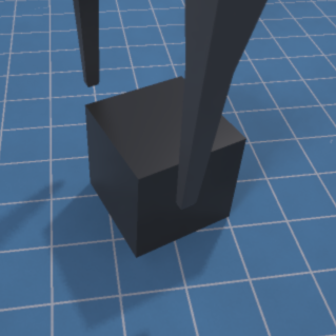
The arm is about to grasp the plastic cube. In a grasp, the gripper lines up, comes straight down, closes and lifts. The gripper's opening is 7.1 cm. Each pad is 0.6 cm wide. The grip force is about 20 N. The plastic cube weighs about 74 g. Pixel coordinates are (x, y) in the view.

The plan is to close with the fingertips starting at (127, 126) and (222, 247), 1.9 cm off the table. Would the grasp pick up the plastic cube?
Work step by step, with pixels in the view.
Way in: clear.
The fingers overlap it by 2.4 cm from their tips.
Width at the pads: 4.3 cm
Once gripped, the pads press on it head-on.
Weight: about 74 g
Center of mass: (159, 162), 0.1 cm horizontally from the middle of where it's gripped
The pads can hold that.
Answer: Yes.
